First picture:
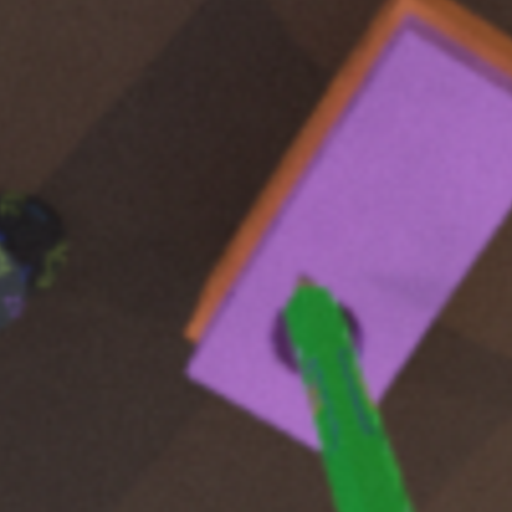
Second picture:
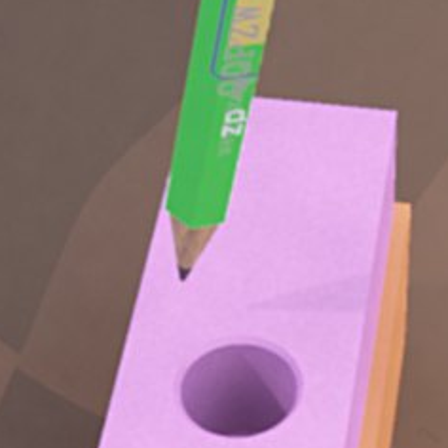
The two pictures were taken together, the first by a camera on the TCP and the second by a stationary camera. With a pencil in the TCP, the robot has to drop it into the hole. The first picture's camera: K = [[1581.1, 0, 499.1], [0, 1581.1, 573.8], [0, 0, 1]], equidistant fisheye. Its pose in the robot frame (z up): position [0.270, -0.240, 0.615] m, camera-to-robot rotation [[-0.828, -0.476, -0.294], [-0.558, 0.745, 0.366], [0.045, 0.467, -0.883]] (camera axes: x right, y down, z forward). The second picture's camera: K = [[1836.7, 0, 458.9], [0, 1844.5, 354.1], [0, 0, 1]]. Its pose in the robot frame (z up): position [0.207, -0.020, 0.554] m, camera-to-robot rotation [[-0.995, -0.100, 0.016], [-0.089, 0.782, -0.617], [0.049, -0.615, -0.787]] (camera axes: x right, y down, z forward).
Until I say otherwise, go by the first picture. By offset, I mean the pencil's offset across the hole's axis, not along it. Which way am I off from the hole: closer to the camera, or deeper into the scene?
Closer to the camera.

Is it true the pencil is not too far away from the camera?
Yes

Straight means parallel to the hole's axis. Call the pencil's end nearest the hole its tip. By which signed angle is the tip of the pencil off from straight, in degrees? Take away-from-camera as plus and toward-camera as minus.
-2°

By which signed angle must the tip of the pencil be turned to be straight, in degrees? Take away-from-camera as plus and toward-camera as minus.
+2°

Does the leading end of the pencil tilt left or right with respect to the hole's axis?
Left

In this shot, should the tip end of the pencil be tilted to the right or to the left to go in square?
It should be tilted to the right.

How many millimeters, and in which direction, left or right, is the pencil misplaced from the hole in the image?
4 mm, left
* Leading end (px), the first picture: (301, 275)
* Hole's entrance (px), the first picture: (316, 338)
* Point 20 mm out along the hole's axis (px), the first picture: (308, 381)
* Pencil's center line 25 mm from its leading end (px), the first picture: (320, 337)
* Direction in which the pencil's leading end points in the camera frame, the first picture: [-0.22, -0.52, 0.82]
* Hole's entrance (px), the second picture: (238, 386)
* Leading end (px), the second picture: (182, 279)
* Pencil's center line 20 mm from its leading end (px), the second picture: (204, 170)
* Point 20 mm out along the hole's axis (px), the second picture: (231, 283)
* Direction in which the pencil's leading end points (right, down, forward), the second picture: [-0.24, 0.61, 0.75]
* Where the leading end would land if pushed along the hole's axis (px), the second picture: (186, 316)
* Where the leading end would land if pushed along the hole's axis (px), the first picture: (304, 261)
